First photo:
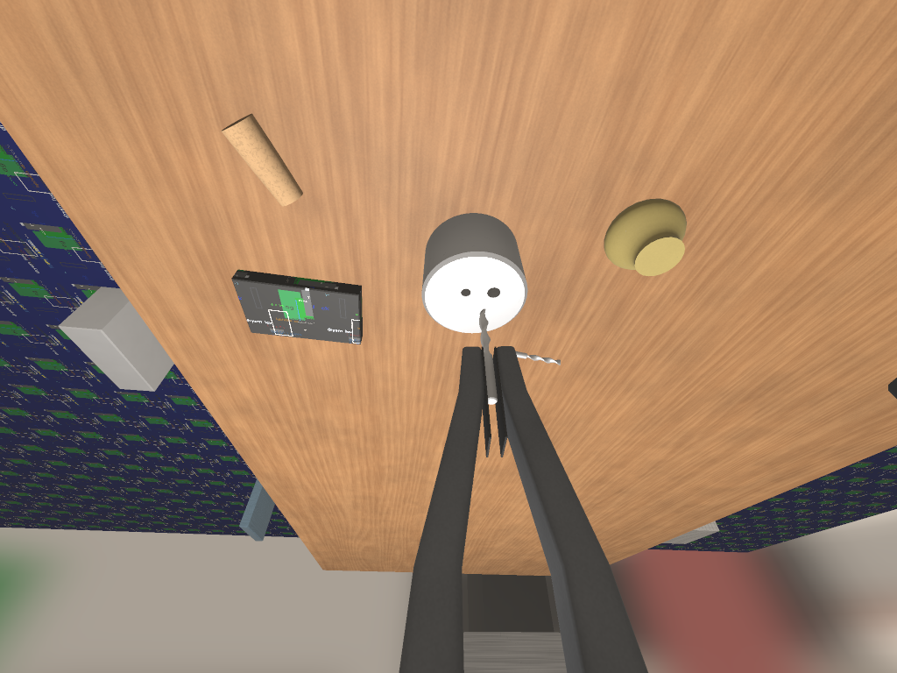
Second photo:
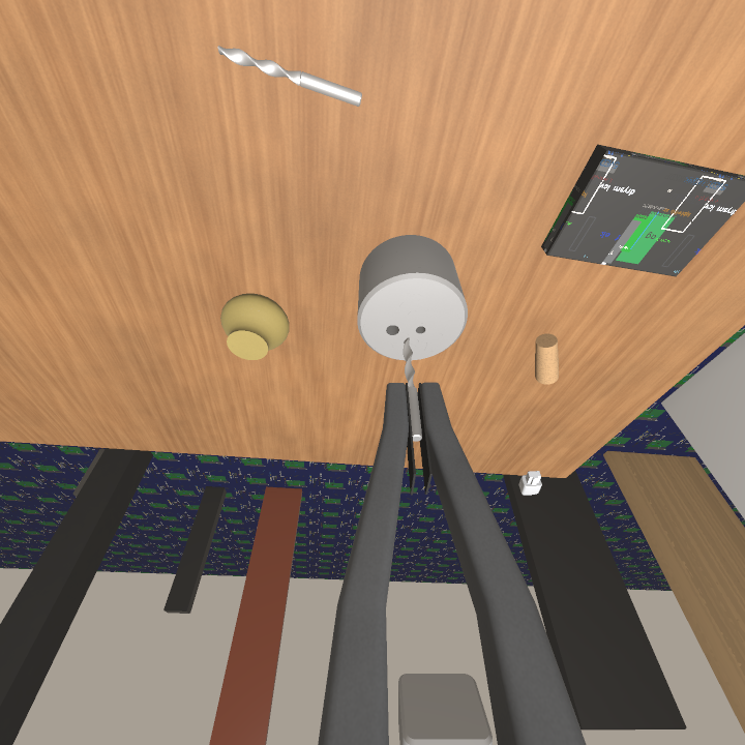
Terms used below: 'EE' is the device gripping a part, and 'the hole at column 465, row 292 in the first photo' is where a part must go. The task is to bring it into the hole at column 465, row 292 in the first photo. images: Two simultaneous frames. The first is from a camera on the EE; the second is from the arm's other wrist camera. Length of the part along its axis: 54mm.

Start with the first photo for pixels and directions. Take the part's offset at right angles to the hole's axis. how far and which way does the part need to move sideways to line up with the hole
7.7 mm left

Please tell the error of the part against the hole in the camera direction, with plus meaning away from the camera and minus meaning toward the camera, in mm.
+3.8 mm

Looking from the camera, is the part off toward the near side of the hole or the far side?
Far side

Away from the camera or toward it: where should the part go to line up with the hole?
Toward it

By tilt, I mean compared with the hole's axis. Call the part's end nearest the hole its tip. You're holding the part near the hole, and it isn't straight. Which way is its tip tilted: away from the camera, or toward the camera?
away
